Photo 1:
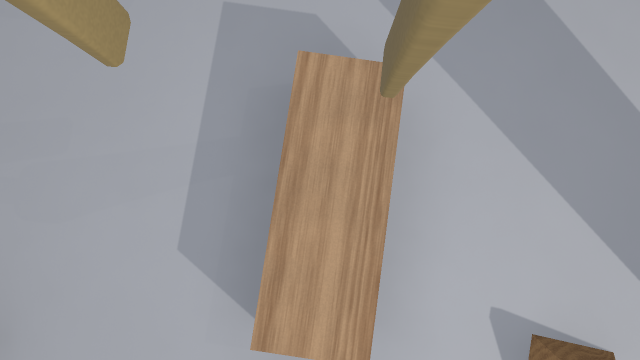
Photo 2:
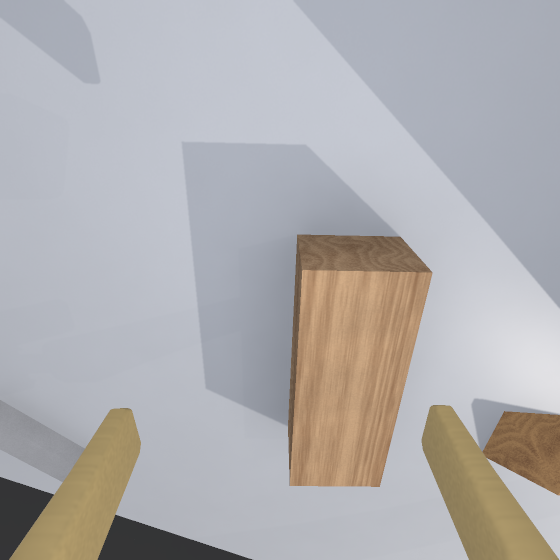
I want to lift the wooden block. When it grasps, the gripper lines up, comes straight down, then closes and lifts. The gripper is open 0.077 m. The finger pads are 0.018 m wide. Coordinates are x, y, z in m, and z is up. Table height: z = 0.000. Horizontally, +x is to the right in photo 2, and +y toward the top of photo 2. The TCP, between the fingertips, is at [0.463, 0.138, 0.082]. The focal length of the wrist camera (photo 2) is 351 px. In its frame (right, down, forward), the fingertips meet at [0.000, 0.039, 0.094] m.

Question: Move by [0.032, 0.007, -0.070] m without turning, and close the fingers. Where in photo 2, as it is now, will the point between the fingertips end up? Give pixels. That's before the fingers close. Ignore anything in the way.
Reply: [354, 281]

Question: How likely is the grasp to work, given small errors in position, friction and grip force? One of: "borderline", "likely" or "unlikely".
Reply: likely
